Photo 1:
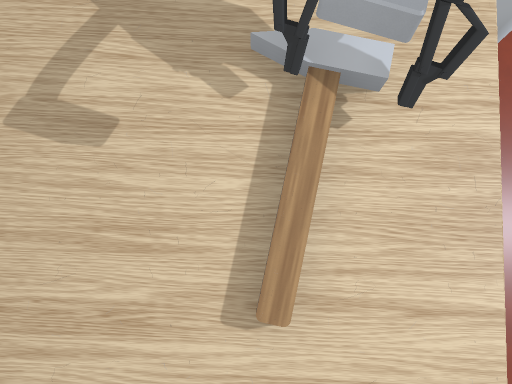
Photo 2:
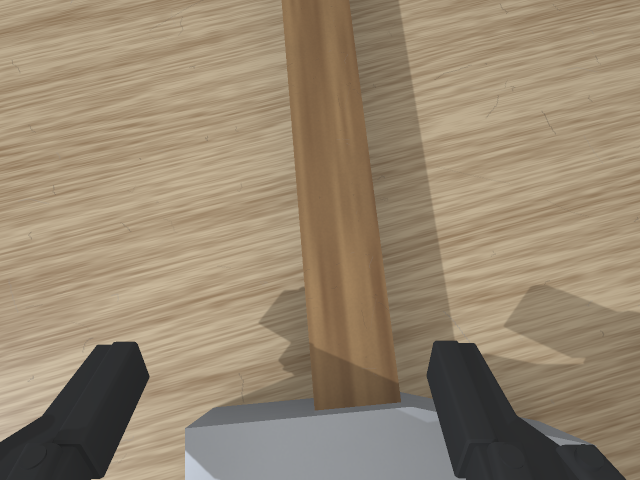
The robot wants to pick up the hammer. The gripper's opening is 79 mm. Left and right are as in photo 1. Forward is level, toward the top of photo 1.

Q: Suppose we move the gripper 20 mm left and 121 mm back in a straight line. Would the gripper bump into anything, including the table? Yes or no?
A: No
